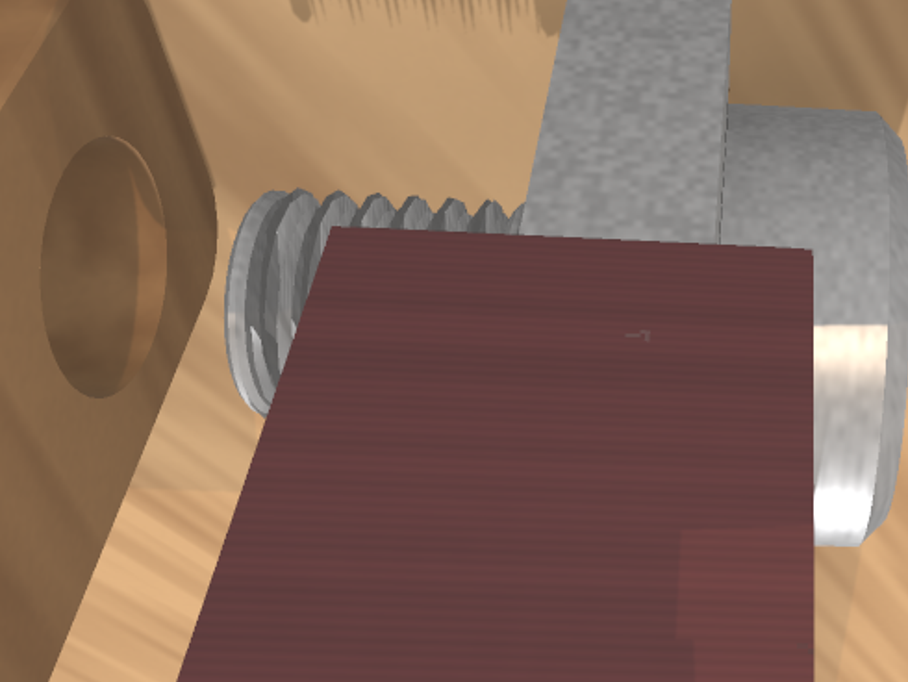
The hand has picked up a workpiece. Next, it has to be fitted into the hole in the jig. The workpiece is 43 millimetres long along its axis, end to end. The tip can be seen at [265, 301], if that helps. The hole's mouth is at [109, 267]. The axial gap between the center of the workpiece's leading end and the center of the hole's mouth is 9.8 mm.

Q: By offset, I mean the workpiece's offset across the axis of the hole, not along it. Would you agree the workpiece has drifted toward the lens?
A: No
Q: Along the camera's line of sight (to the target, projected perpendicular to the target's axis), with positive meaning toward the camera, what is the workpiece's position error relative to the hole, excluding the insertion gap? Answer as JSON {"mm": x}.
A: {"mm": -1.3}
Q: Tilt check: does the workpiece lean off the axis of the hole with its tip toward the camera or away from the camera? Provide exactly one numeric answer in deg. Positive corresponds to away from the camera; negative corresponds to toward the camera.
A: 0
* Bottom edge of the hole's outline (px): [103, 398]
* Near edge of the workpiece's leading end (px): [224, 301]
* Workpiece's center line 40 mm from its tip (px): [845, 327]
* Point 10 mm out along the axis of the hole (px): [262, 274]
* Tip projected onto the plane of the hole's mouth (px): [117, 295]
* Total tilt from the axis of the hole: 0 degrees
